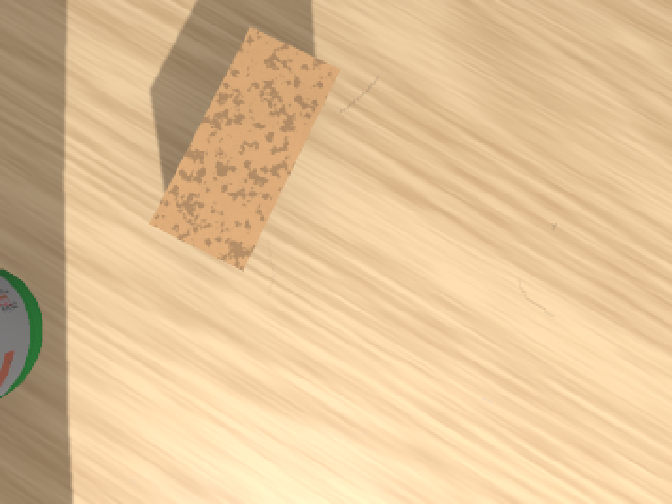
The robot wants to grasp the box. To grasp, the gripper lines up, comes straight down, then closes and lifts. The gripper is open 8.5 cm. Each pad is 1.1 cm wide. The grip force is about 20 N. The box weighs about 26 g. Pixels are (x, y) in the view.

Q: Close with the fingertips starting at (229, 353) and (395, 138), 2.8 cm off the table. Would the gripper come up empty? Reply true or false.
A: true
